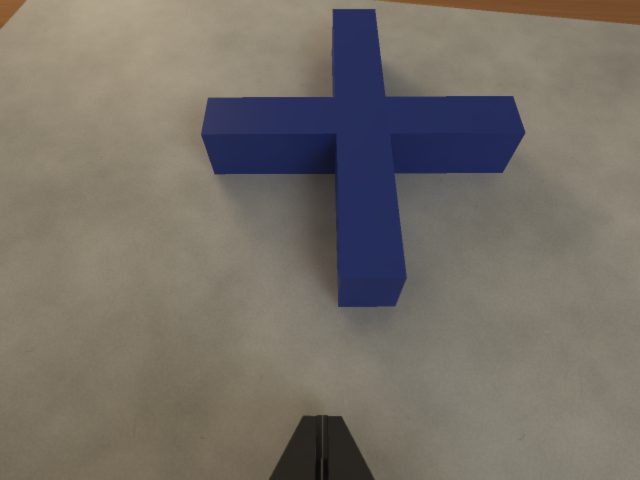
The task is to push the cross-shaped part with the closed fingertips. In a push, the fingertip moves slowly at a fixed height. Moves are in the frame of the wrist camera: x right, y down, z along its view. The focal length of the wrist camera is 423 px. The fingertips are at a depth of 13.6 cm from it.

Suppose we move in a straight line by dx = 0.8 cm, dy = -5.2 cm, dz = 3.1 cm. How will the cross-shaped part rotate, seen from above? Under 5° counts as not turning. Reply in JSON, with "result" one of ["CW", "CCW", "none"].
{"result": "none"}

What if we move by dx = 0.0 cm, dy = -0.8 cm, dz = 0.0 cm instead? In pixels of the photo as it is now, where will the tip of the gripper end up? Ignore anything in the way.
(322, 401)
